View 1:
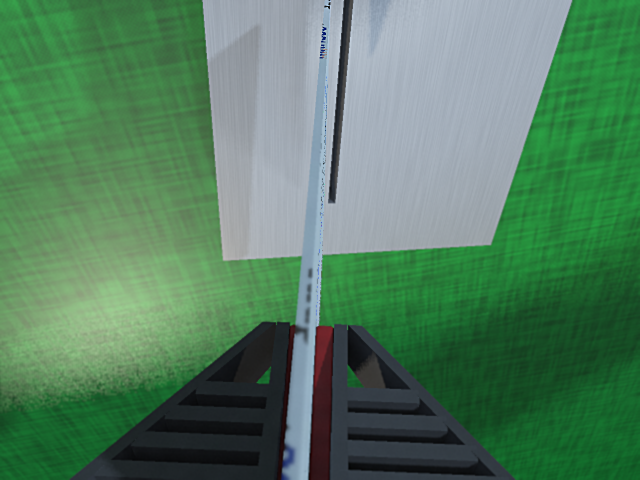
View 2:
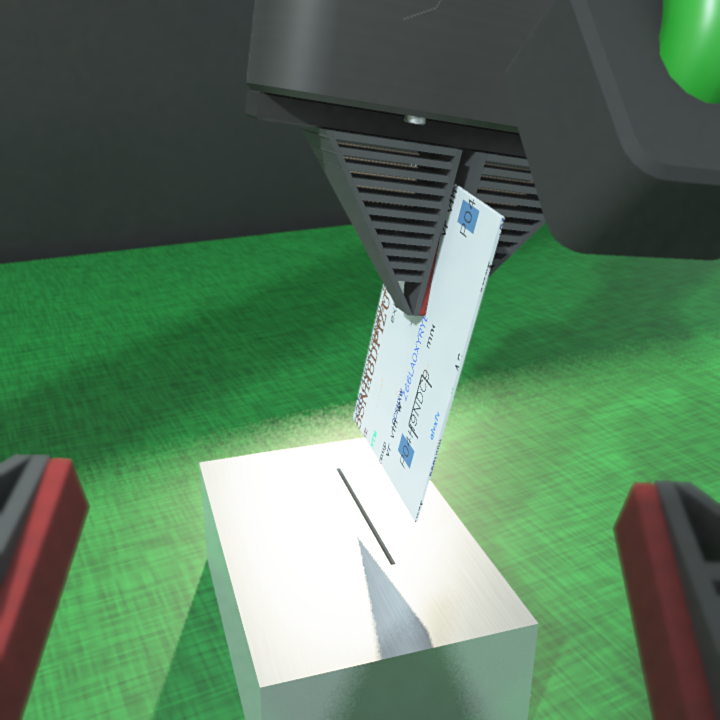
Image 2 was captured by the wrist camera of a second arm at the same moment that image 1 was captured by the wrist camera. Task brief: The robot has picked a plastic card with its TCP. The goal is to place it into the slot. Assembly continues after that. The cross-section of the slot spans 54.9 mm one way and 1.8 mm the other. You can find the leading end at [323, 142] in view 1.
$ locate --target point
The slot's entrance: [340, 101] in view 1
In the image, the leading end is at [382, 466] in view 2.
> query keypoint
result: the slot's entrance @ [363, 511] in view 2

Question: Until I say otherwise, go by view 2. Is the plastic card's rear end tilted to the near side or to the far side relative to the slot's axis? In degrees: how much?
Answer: 2° to the near side
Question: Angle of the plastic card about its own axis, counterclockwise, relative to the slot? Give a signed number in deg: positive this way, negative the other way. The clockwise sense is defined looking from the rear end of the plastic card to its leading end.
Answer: 1
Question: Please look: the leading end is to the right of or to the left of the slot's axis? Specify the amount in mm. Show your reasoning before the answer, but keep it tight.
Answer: Leading end at [382, 466], slot at [363, 511]
Gap along the axis ≈ 15.4 mm
Pushed straight in, it lands at [381, 510]
Its miss has a component of 18.5 px right
Scale that way ≈ 3.29 px/mm
Offset = 18.5 / 3.29 = 5.6 mm
Answer: 5.6 mm right
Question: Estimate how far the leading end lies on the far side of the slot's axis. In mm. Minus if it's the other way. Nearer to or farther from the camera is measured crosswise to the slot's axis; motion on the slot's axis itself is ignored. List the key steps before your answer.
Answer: View 2: leading end at [382, 466], slot at [363, 511]
View 1: leading end at [323, 142], slot at [340, 101]
Let g be the gap along the axis, d the offset away from view 2's camera, and s the offset to the right in view 2
s ≈ 5.6 mm
In view 2 it looks 13.4 mm out along the axis: 0.84 g + 0.55 d - 0.01 s = 13.4
In view 1 it looks -5.0 mm across the axis (right is positive): -0.6 d - 0.8 s = -5.0
Solving: g = 15.5 mm, d = 0.9 mm
Answer: 0.9
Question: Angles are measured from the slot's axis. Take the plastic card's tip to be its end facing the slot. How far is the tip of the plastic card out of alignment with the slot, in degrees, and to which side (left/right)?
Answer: 11 degrees, left
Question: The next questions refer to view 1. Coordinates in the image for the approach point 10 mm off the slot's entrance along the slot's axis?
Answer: [348, 129]
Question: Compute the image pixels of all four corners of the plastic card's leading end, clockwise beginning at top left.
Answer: [325, 2], [330, 2], [322, 249], [318, 249]
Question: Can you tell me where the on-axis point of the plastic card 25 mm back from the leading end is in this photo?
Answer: [318, 222]
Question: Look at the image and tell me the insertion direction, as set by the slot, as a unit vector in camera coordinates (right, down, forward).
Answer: [-0.13, -0.69, 0.71]
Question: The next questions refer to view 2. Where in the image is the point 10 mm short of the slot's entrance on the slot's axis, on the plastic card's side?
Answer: [363, 483]
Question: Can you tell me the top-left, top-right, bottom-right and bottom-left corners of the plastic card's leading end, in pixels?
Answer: [354, 420], [356, 420], [415, 519], [412, 520]
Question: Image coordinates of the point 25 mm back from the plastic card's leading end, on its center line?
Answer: [400, 393]
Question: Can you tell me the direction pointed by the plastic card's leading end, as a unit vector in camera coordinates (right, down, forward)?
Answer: [-0.20, 0.89, 0.42]
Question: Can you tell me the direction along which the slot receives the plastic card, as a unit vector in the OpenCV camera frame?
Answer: [-0.01, 0.92, 0.39]
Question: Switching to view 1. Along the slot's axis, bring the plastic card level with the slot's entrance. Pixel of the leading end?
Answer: [313, 98]
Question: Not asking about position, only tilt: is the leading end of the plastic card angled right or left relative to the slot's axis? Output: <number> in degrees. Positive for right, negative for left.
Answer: 8
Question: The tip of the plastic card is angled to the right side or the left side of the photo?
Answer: It is angled to the right side.
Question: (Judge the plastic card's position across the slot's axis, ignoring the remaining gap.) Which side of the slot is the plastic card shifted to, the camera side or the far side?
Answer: The camera side, 2.5 mm.
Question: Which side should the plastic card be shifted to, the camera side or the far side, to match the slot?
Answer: The far side, 2.5 mm.
